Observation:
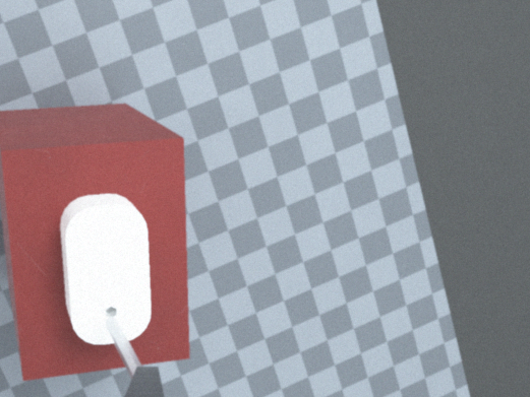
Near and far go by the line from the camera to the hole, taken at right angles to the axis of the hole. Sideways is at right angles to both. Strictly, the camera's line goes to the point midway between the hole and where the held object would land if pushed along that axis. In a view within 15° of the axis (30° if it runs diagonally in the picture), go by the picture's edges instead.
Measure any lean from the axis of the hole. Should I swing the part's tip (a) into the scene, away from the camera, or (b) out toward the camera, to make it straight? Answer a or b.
b

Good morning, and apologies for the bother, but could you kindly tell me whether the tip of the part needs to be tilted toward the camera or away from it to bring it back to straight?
Toward

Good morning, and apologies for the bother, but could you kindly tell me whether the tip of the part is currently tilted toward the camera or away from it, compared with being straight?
Away

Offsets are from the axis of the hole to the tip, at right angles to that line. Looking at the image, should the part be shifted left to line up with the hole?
No

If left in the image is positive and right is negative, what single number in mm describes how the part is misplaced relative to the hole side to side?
+1.0 mm
